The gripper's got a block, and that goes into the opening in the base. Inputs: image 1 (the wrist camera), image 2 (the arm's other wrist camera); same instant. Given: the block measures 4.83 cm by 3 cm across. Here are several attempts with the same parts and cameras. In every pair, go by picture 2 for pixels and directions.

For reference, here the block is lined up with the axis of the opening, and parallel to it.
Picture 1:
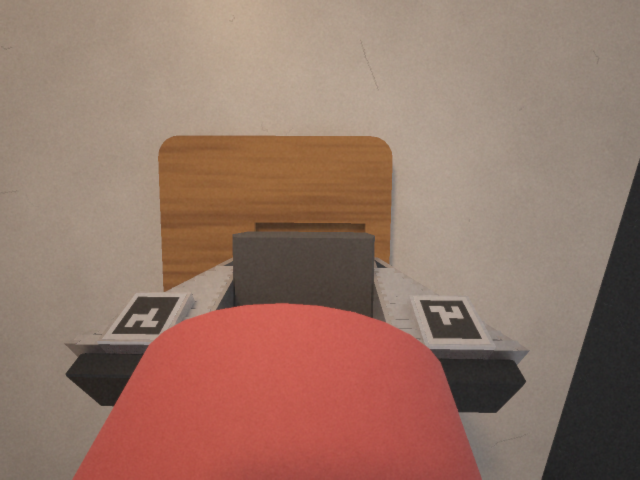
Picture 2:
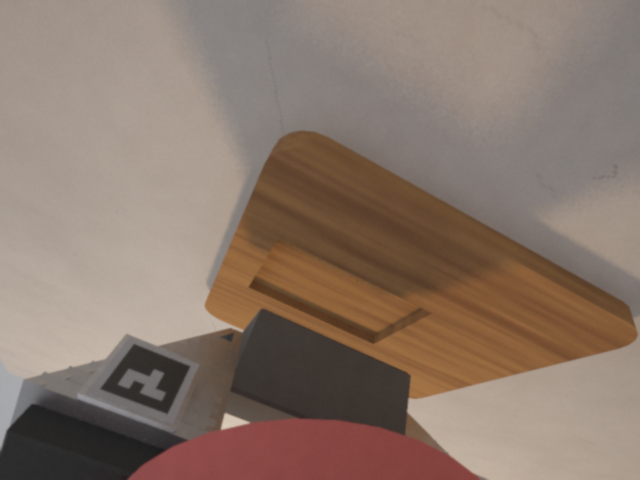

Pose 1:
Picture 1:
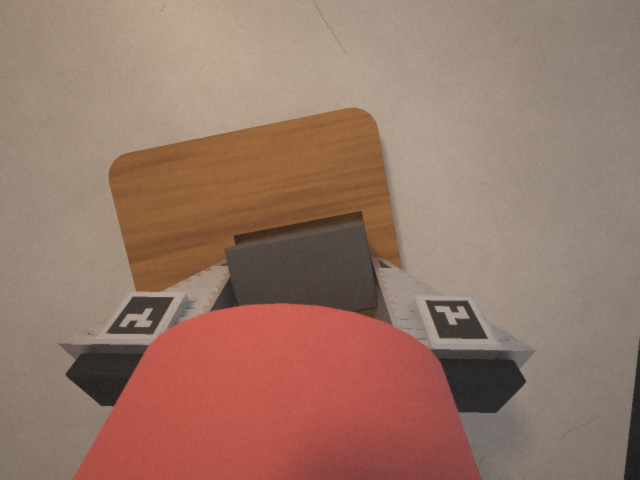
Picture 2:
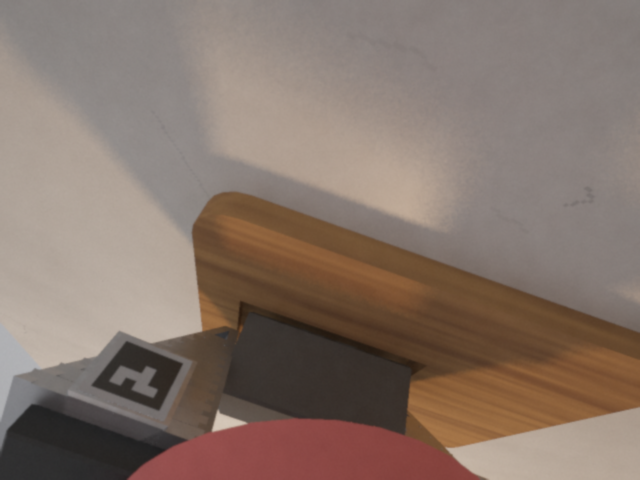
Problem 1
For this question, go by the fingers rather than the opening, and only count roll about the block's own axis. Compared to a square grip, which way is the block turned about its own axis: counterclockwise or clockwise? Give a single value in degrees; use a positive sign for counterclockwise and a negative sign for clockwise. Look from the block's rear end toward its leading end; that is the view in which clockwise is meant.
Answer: 11
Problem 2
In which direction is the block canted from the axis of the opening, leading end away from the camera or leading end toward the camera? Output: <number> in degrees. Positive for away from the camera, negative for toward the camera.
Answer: 0
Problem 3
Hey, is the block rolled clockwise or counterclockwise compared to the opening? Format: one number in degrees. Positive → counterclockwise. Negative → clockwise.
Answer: 0
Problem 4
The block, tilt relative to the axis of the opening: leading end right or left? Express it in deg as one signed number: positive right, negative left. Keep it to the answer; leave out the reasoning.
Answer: 0
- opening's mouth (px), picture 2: (319, 354)
